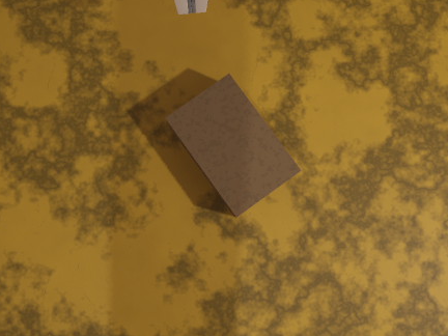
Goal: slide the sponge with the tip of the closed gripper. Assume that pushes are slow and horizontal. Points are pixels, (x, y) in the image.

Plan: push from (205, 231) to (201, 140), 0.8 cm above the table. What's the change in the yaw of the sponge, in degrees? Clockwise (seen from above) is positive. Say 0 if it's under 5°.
15
